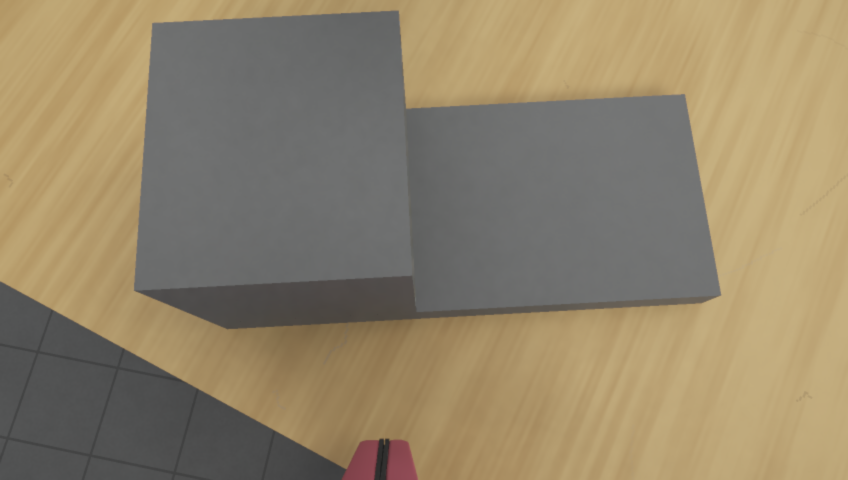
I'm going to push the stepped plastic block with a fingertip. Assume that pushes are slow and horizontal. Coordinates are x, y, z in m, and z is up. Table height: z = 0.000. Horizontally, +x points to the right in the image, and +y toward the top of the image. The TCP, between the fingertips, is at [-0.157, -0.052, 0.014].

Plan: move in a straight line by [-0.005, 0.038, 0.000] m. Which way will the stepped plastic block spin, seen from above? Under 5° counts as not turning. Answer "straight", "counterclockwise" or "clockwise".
straight
